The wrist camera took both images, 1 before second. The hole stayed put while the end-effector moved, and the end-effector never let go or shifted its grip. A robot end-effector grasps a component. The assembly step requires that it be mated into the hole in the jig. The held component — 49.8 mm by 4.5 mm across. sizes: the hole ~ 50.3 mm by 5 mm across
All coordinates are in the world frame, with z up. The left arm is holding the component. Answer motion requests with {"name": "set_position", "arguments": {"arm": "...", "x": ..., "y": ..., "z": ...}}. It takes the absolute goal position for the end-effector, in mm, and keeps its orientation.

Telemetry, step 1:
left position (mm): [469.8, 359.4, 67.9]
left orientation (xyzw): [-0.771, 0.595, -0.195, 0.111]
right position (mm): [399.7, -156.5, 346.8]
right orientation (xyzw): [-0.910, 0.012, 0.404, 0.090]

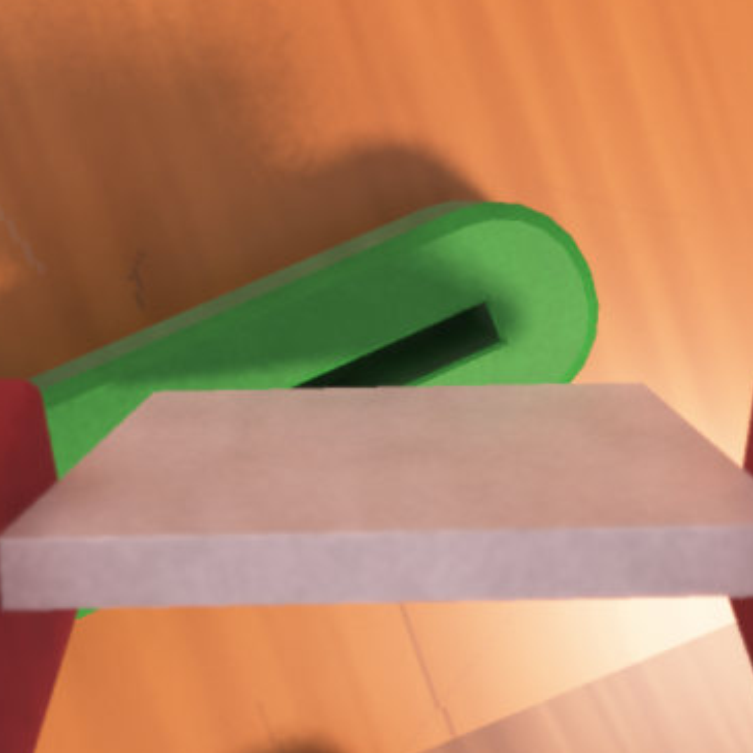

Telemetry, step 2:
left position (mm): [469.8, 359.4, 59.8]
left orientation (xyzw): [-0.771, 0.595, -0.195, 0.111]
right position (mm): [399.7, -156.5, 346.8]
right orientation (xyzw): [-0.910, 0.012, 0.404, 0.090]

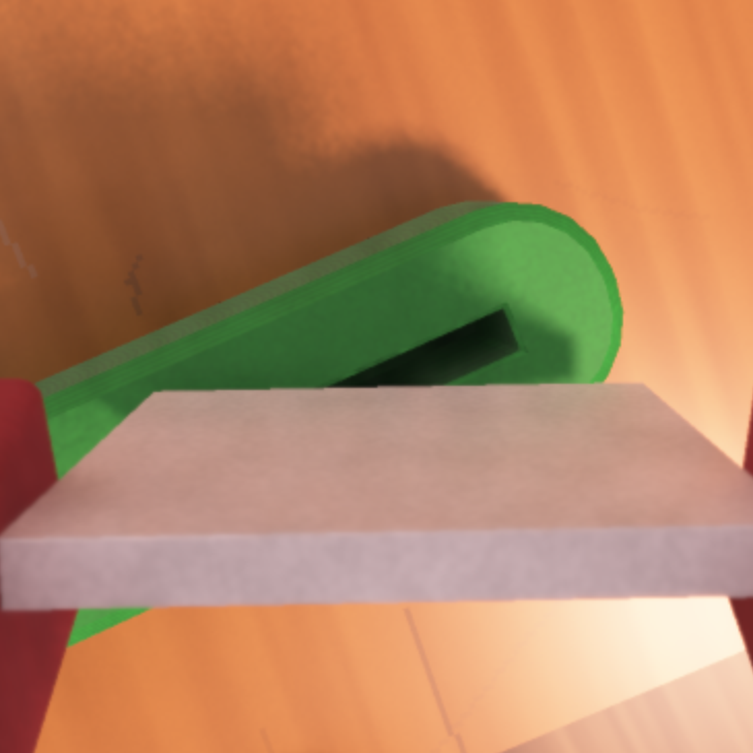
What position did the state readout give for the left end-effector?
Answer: [469.8, 359.4, 59.8]
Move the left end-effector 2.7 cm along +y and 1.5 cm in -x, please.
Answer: {"name": "set_position", "arguments": {"arm": "left", "x": 454.8, "y": 386.4, "z": 59.8}}
